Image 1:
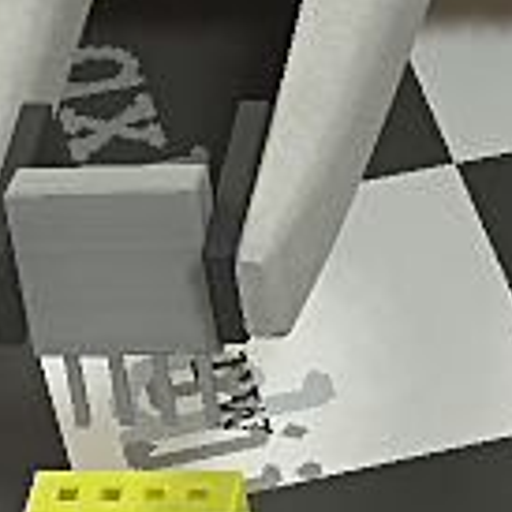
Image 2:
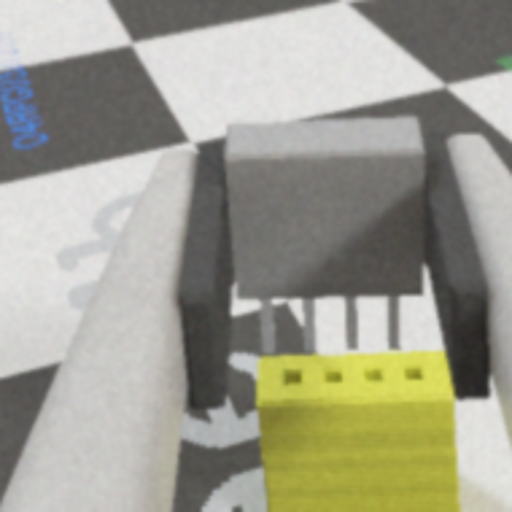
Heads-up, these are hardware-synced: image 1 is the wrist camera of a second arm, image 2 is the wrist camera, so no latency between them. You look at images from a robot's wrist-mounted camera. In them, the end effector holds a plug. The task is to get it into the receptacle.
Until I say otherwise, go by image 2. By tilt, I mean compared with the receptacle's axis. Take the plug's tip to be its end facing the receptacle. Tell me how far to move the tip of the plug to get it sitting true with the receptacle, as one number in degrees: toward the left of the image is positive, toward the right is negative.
-2°

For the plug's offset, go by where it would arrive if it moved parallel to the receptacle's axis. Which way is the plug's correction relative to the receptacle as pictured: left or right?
Right

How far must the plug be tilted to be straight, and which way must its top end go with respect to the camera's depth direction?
9 degrees, top end away from the camera

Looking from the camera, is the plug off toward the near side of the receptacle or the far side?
Near side
